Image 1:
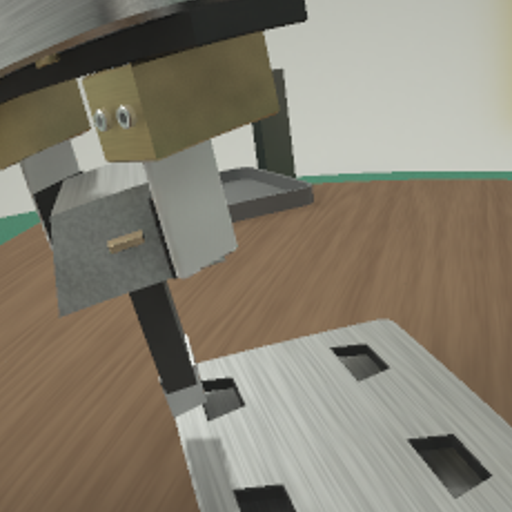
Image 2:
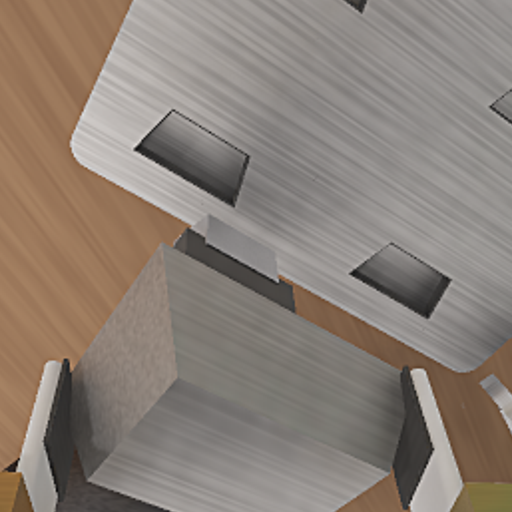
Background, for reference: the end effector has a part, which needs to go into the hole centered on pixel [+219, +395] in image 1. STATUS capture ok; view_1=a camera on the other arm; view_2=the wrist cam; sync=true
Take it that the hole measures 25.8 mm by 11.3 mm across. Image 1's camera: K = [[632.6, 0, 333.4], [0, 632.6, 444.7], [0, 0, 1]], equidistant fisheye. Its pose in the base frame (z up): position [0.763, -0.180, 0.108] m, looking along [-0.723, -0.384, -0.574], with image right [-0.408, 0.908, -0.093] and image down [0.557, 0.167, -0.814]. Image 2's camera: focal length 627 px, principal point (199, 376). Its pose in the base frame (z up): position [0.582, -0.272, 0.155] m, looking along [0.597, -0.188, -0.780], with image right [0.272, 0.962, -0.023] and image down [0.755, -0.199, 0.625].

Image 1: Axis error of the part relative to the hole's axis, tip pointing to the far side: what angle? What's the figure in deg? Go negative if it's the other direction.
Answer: 4
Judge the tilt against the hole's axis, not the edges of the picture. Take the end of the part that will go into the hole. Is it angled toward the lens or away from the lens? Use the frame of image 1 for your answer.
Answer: Away from the lens
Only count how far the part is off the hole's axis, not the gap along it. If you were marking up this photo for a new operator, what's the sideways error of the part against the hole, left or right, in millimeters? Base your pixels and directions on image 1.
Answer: Left, 9.3 mm
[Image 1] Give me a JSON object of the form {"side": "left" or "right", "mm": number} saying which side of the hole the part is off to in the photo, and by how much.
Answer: {"side": "left", "mm": 9.3}
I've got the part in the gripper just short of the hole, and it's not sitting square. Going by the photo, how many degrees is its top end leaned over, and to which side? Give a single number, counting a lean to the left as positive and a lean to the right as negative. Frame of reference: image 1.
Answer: 5°
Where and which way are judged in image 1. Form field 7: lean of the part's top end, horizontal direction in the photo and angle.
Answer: Left, 5°
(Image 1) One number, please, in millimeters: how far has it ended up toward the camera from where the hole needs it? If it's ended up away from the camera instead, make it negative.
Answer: +15.1 mm
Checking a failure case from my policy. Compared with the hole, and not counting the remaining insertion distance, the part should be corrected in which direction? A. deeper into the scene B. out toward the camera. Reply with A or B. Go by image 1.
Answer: A
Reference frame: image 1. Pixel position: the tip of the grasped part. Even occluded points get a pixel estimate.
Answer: (186, 390)
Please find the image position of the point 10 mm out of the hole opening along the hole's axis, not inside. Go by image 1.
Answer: (213, 367)
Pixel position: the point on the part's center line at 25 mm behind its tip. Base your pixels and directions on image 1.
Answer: (158, 313)
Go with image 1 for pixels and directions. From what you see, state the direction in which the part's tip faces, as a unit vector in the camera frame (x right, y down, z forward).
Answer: [0.16, 0.75, 0.64]
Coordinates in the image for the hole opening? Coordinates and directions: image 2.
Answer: (198, 156)
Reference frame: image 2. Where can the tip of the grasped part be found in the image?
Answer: (230, 247)
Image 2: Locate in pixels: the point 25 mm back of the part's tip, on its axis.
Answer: (231, 318)
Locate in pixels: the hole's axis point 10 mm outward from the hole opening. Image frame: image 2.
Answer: (197, 173)
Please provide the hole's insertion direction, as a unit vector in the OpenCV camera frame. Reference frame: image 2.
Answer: [0.02, -0.63, 0.78]
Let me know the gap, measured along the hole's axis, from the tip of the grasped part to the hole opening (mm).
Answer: 12.3
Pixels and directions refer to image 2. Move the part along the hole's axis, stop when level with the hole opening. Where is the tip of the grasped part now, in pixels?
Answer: (229, 223)
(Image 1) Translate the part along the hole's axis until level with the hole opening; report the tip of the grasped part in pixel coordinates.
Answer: (195, 427)
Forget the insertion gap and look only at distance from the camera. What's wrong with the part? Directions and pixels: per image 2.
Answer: Too far from the camera.
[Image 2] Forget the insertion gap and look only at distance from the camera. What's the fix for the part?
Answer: Move it toward the camera.
